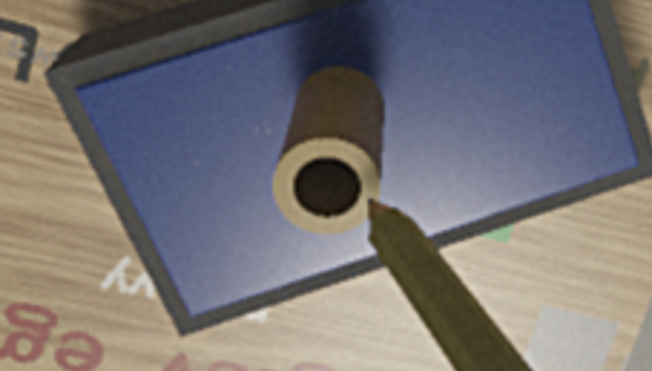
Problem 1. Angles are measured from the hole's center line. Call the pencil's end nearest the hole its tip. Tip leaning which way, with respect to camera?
Away from the camera.
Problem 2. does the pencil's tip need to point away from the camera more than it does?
no
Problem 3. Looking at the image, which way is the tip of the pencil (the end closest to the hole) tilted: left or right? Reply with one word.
left
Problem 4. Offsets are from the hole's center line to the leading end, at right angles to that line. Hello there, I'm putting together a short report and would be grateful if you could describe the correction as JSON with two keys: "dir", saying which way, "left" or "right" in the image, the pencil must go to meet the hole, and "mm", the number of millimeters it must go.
{"dir": "left", "mm": 8.1}
